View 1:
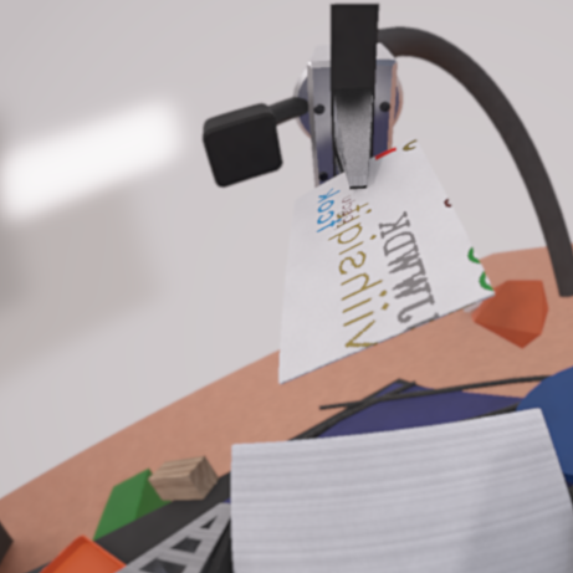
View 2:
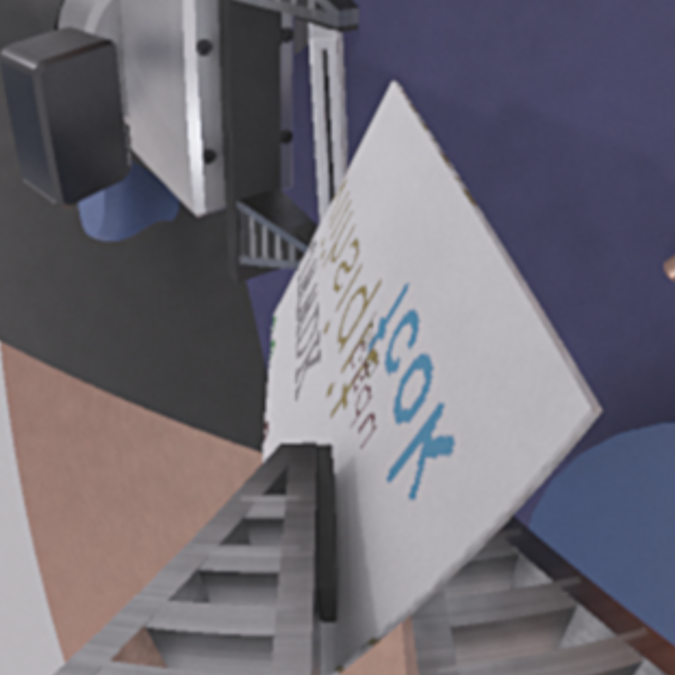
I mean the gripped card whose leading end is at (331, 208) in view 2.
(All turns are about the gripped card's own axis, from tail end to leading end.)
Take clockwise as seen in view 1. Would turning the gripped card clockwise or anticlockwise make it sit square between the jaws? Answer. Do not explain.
clockwise
